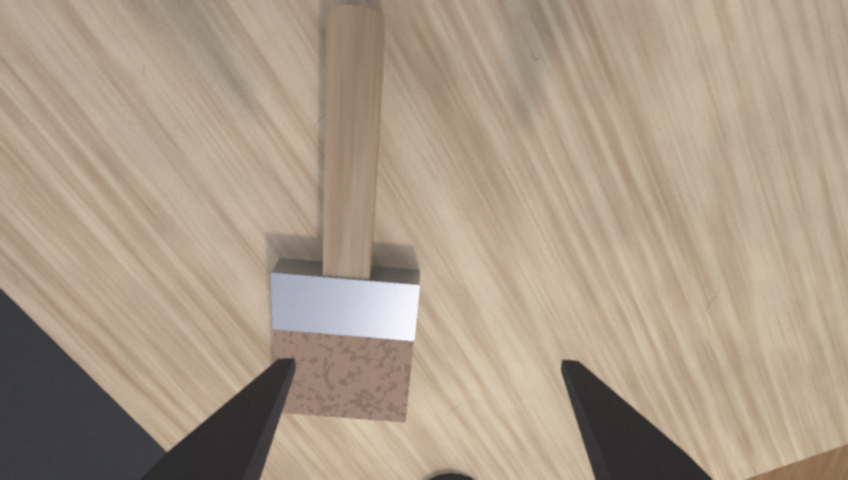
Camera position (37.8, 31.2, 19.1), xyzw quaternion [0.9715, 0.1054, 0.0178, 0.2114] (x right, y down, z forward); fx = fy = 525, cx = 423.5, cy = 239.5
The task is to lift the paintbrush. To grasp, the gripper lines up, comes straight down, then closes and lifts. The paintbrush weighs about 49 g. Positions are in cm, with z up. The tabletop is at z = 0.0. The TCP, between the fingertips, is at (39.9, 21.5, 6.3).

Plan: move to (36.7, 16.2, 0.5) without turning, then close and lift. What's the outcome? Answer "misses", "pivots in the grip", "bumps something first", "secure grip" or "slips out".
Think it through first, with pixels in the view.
Open fingertips: (239, 361) and (422, 362)
Their height above the table: 0.5 cm
Way in: clear.
The fingers overlap it by 0.7 cm from their tips.
Width at the pads: 5.8 cm
Once gripped, the pads press on it about 10° from head-on.
Weight: about 49 g
Center of mass: (347, 284), 4.0 cm horizontally from the middle of where it's gripped
The pads can hold that.
Answer: secure grip
